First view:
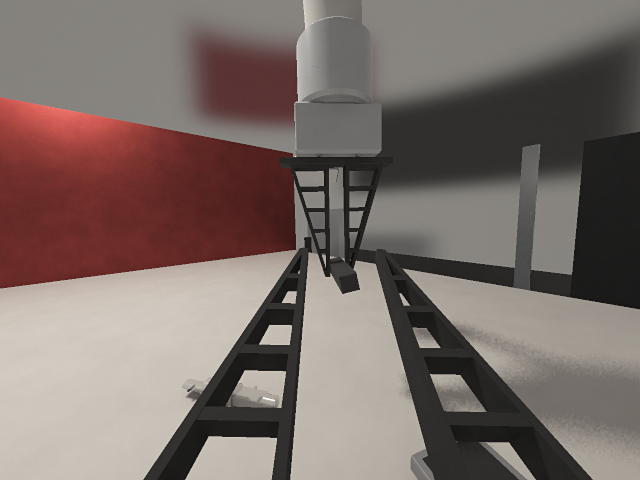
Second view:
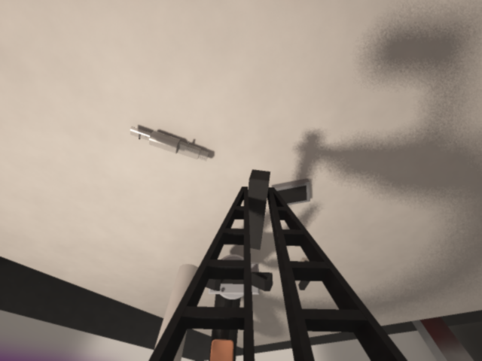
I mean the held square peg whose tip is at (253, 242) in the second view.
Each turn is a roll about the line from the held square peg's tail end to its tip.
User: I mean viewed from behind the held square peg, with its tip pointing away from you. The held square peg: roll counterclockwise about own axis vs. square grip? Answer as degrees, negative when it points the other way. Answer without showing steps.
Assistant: -12
